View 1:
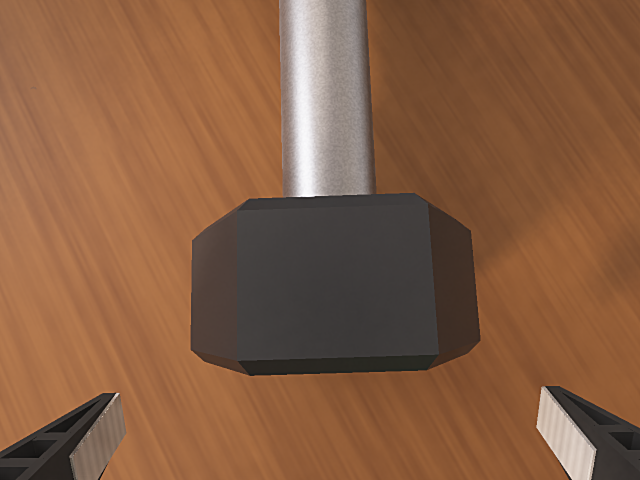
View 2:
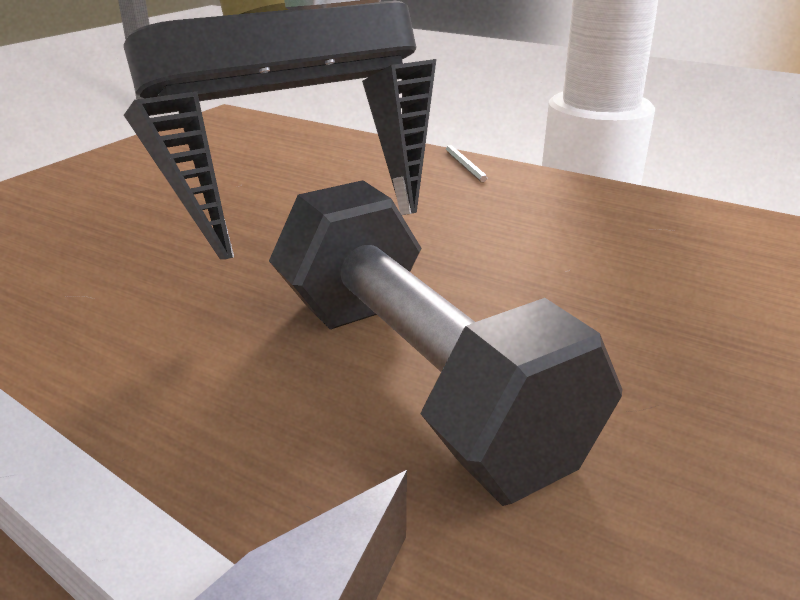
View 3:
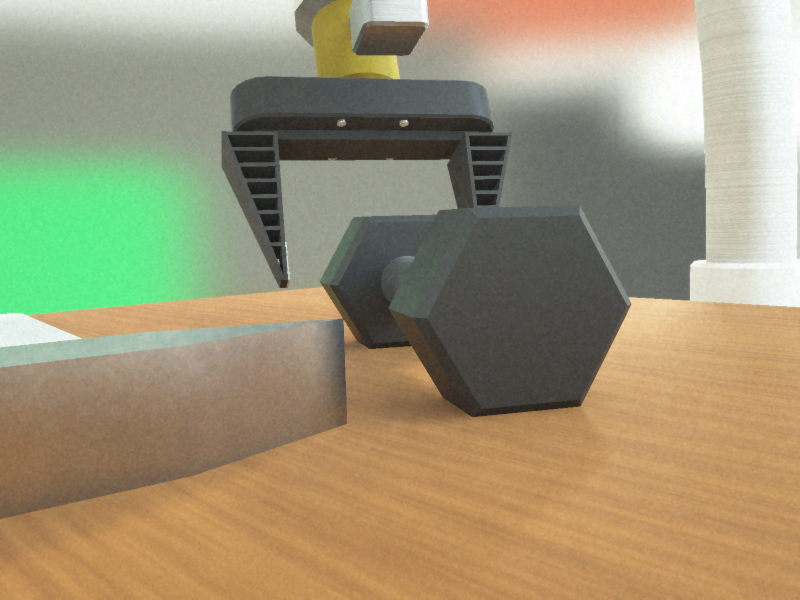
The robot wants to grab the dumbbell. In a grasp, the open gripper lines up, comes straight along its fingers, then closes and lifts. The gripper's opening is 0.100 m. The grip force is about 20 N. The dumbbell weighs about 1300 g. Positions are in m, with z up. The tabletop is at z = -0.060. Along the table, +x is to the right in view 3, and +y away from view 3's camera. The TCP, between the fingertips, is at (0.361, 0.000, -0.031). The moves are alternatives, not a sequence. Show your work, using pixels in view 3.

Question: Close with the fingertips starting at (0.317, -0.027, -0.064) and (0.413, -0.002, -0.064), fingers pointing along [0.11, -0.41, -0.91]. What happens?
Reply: Open fingertips: (295, 352) and (487, 339)
Their height above the table: -0.004 m
Way in: a finger hits the table at (287, 343).
Answer: A finger hits the table on the way in.

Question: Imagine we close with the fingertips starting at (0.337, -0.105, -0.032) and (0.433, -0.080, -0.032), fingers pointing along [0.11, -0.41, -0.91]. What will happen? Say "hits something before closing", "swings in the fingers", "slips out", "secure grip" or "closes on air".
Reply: Open fingertips: (316, 303) and (556, 291)
Their height above the table: 0.028 m
Way in: clear.
The fingers overlap it by 0.019 m from their tips.
Width at the pads: 0.023 m
Once gripped, the pads press on it head-on.
Weight: about 1300 g
Center of mass: (440, 290)
The pads can hold that.
Answer: secure grip
